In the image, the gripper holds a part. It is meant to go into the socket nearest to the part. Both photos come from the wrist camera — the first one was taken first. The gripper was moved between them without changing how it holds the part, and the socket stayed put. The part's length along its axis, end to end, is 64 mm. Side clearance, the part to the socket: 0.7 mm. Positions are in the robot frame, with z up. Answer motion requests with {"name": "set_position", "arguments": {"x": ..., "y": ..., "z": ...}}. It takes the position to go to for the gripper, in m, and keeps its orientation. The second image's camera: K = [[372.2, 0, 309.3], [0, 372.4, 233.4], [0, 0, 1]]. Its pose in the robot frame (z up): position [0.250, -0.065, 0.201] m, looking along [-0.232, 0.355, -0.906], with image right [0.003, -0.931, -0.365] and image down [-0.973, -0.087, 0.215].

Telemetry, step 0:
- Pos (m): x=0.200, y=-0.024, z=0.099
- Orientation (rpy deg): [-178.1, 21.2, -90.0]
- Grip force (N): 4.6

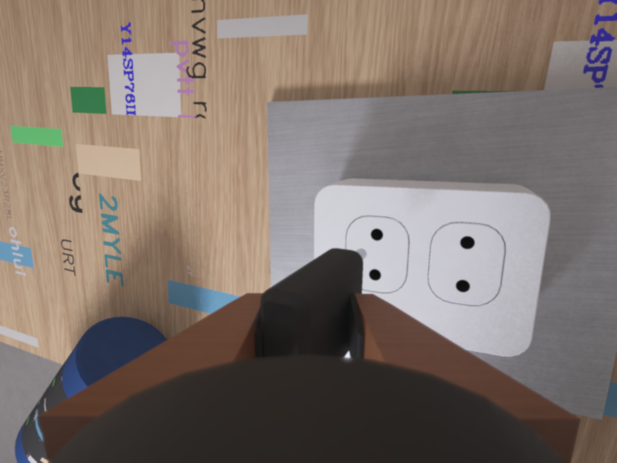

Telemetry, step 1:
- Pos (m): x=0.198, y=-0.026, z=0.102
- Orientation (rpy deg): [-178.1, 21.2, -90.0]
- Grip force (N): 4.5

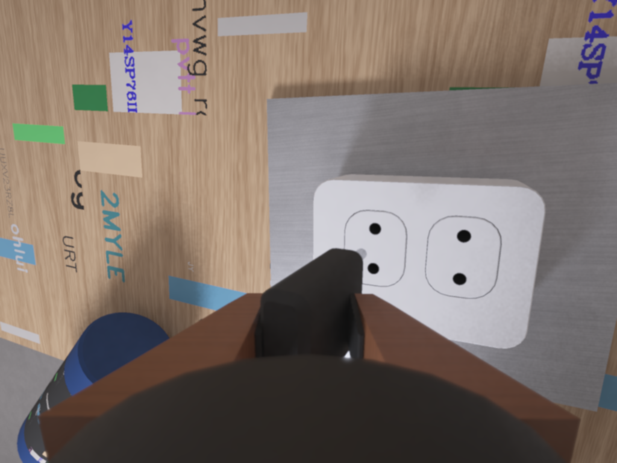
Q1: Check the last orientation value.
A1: [-178.1, 21.2, -90.0]
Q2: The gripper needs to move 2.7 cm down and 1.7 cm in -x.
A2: {"name": "set_position", "arguments": {"x": 0.181, "y": -0.026, "z": 0.075}}
